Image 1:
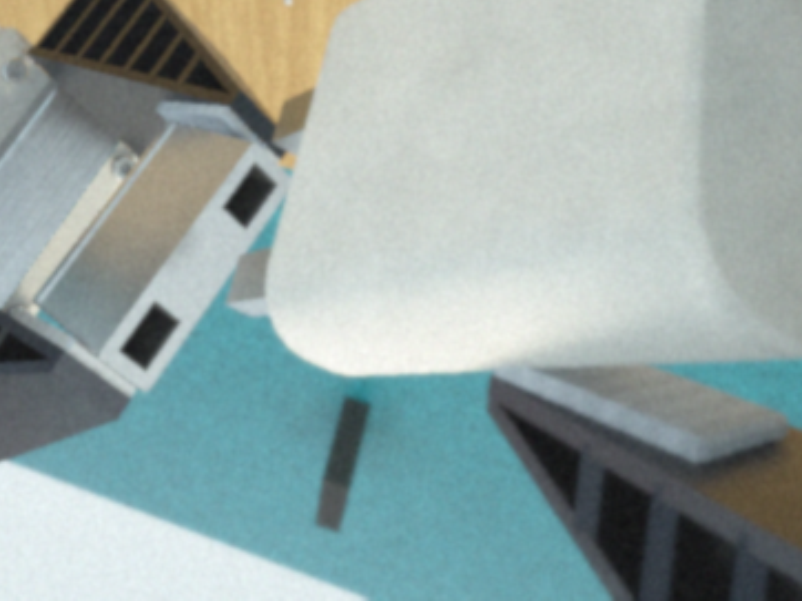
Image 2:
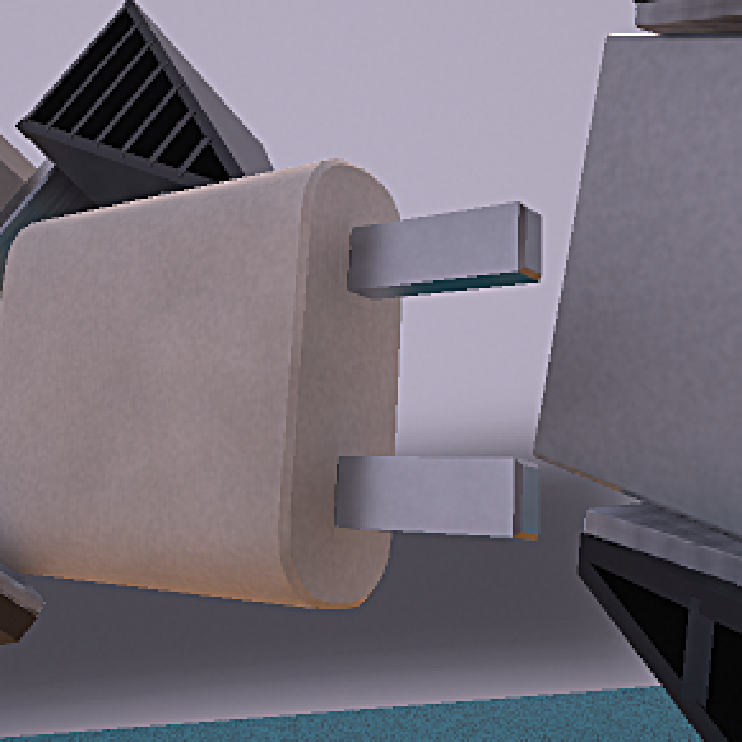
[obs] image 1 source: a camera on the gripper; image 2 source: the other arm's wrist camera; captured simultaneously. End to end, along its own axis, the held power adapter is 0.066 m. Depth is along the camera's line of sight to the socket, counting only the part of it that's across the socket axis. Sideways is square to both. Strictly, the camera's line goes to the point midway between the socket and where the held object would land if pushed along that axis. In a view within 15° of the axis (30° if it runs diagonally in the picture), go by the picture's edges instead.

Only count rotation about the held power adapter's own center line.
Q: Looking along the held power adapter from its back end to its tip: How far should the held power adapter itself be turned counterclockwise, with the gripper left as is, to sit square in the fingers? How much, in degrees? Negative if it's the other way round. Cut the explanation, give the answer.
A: 24

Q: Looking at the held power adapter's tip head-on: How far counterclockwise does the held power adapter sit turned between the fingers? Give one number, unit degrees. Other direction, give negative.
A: 24

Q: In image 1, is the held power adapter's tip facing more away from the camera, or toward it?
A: away

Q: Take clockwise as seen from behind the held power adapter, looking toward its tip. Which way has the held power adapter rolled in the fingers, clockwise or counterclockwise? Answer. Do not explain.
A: clockwise

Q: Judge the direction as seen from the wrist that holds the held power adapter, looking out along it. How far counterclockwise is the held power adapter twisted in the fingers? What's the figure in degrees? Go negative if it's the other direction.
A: -24
